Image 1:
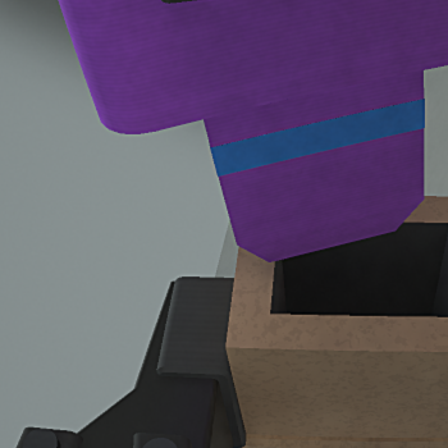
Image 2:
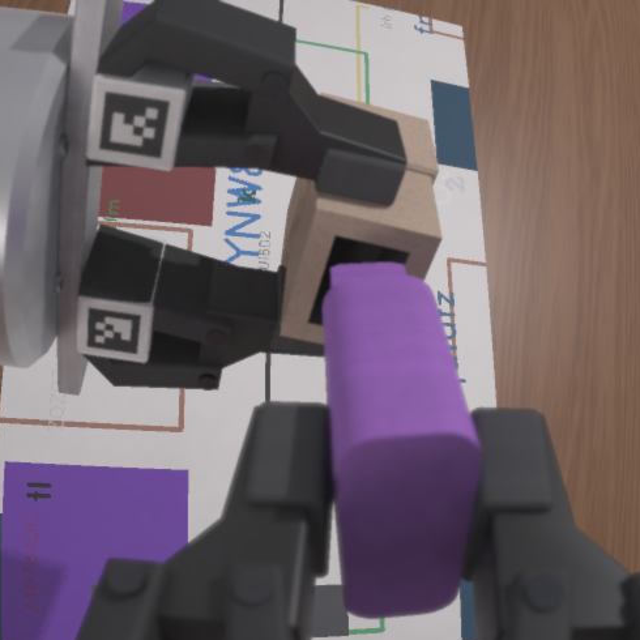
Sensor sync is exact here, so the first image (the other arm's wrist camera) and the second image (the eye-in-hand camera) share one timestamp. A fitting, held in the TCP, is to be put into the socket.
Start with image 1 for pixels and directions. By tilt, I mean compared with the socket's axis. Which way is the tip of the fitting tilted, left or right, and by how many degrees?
Right, 5 degrees
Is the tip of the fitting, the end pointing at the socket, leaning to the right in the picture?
Yes
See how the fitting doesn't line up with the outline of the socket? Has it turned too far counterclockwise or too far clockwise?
counterclockwise
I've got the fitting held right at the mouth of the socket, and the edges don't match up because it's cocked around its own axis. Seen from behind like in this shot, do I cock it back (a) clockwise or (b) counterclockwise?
a
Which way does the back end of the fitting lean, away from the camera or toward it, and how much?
Away from the camera, 3 degrees.
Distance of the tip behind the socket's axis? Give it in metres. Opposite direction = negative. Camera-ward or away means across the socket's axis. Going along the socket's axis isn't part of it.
-0.0002
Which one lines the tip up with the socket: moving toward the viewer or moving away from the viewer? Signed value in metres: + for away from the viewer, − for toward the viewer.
0.0002
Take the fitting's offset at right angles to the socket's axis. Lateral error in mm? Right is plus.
-5.3 mm
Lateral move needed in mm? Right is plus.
5.3 mm
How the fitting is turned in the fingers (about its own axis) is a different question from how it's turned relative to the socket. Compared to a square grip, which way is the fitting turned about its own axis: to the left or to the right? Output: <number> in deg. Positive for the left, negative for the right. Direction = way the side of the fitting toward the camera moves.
0
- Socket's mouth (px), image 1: [364, 266]
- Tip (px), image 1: [323, 219]
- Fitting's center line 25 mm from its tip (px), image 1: [297, 38]
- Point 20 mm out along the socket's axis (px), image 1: [371, 153]
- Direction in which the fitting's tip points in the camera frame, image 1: [0.08, 0.68, 0.73]
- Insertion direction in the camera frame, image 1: [-0.01, 0.64, 0.77]
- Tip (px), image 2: [364, 296]
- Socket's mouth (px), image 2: [356, 288]
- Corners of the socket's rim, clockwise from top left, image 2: [335, 234], [410, 252], [376, 337], [307, 323]
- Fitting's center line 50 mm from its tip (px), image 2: [397, 495]
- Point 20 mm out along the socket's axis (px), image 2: [357, 354]
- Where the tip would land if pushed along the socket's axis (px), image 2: [363, 268]
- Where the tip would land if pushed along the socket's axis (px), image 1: [323, 266]
